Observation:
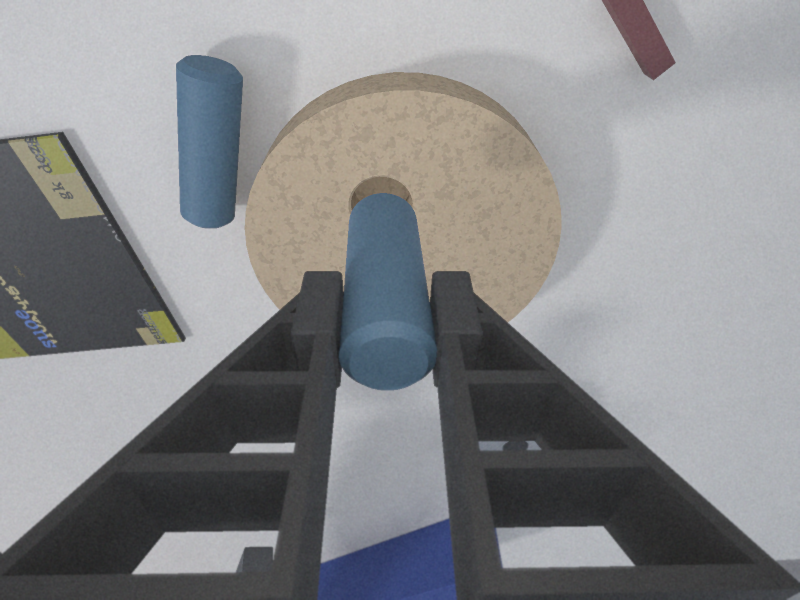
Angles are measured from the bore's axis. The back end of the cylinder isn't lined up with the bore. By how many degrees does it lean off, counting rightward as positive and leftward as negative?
+2°
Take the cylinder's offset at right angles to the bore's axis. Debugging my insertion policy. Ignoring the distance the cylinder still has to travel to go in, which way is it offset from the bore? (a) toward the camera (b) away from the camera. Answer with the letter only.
a
